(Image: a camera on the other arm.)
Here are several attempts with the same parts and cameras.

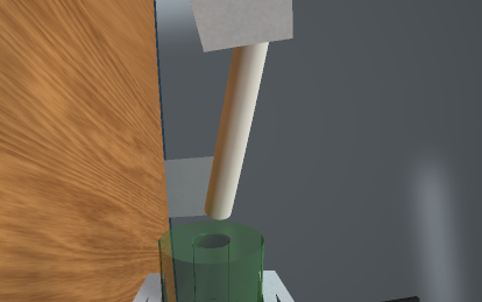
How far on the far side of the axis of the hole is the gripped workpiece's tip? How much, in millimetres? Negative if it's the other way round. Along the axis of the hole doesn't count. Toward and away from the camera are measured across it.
11.8

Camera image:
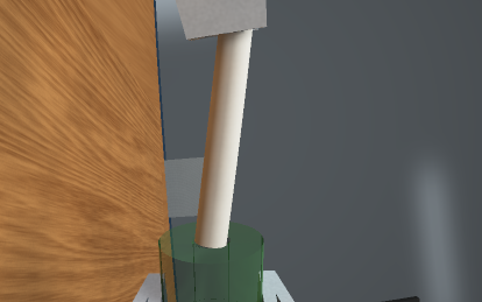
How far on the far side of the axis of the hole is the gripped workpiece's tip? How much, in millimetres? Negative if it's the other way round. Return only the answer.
-5.5

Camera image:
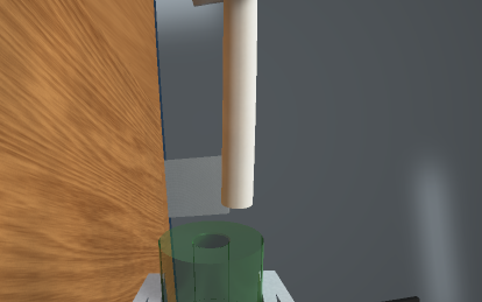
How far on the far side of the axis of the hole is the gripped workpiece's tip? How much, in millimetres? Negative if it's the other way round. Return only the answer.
-1.0

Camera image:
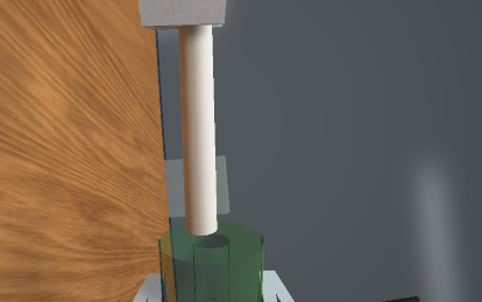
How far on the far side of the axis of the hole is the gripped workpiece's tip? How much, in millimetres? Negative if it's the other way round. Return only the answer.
-1.8

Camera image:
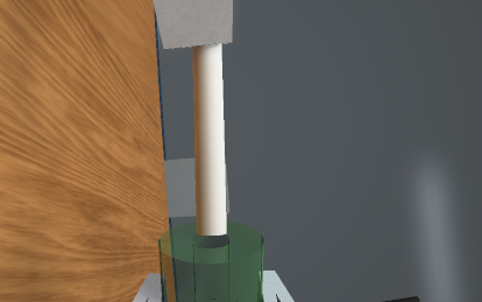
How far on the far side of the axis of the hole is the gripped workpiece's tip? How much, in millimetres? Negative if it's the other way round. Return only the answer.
1.3

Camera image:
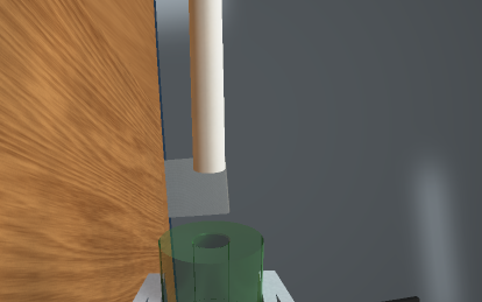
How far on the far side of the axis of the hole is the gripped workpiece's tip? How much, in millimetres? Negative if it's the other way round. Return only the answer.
0.0

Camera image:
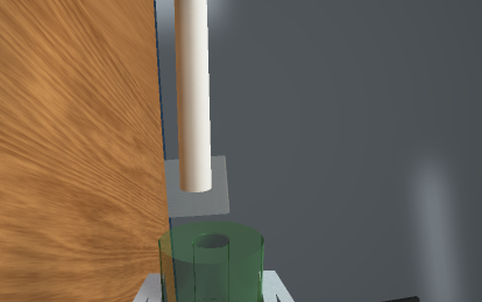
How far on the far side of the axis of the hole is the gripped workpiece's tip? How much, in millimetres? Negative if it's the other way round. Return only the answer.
0.3
